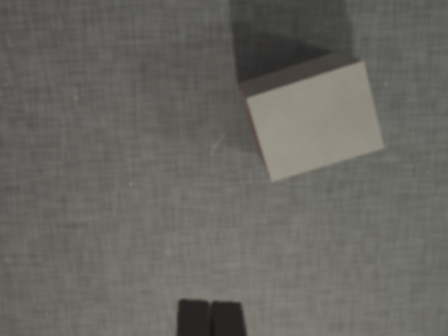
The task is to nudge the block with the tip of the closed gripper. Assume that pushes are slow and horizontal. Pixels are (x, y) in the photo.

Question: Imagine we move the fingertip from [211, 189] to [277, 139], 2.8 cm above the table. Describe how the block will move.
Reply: It slides along with almost no turn.

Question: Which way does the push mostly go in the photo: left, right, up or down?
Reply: right
